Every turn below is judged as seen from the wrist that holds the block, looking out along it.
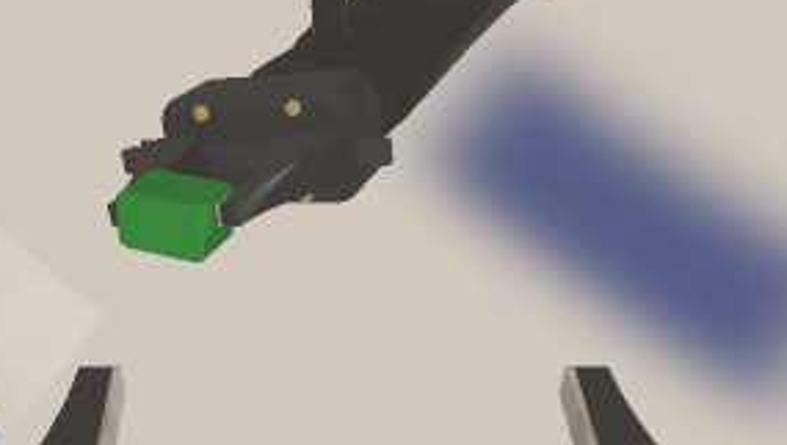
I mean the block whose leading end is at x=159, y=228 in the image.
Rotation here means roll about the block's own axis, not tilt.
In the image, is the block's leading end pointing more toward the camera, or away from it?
toward
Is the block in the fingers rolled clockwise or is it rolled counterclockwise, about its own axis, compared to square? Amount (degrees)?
counterclockwise, 12°
